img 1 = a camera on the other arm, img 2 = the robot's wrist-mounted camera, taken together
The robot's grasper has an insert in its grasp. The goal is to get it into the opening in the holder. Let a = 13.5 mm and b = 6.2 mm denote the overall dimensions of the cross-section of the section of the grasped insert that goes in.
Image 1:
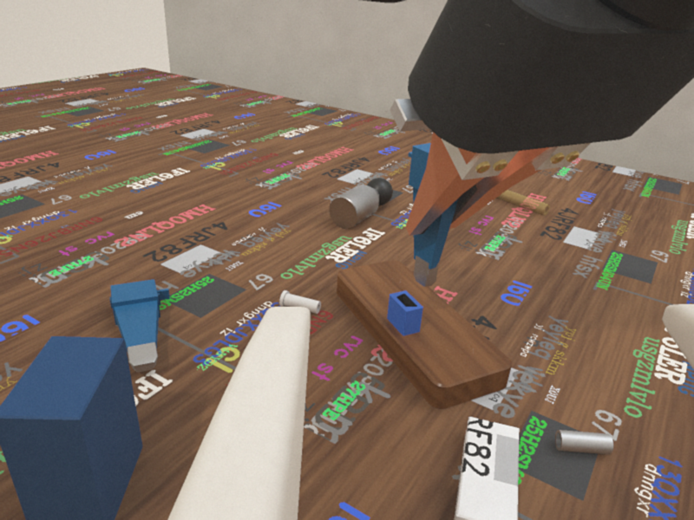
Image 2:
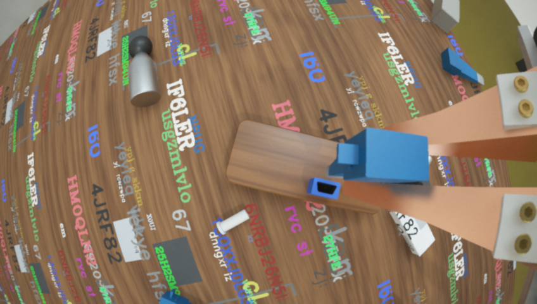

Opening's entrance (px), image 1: (406, 300)
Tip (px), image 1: (422, 282)
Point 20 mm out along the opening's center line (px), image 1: (410, 268)
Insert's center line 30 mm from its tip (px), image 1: (429, 231)
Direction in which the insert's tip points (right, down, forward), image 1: [-0.05, 0.88, 0.48]
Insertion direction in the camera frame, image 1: [-0.05, 0.88, 0.48]
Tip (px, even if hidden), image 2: (333, 173)
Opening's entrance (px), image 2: (326, 188)
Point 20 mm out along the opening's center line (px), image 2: (335, 188)
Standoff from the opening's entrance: 9.2 mm
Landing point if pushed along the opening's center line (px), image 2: (329, 174)
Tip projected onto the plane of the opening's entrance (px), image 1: (420, 297)
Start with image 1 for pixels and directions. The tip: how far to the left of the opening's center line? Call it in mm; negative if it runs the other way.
-7.5
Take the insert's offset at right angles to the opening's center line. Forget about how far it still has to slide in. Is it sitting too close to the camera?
No
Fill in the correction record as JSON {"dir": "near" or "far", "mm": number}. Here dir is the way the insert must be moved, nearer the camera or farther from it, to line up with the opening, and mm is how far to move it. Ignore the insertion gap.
{"dir": "near", "mm": 5.6}
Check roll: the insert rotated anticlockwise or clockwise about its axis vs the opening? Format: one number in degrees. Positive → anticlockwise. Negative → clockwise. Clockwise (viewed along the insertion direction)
9
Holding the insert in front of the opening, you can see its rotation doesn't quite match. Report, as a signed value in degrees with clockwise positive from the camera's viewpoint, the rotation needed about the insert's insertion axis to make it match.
+9 degrees
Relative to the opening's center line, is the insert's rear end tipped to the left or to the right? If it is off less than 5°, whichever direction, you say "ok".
ok
